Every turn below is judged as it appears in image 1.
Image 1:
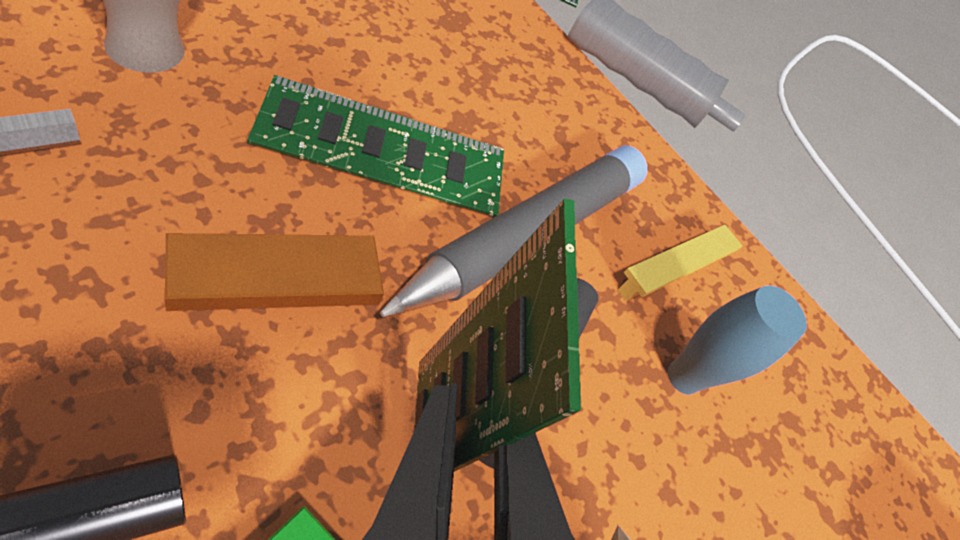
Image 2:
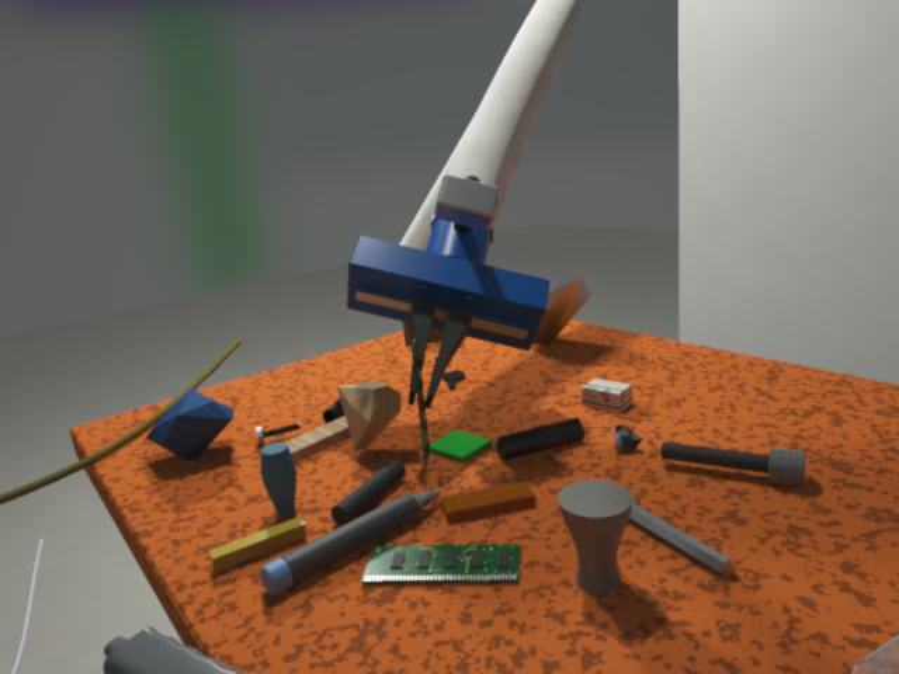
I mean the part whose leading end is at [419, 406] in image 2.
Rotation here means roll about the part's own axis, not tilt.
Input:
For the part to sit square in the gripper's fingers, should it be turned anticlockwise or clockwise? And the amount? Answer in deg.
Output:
19° anticlockwise
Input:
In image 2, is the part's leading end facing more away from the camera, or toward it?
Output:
Toward
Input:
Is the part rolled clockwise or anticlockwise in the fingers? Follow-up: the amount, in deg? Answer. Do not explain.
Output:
19° clockwise
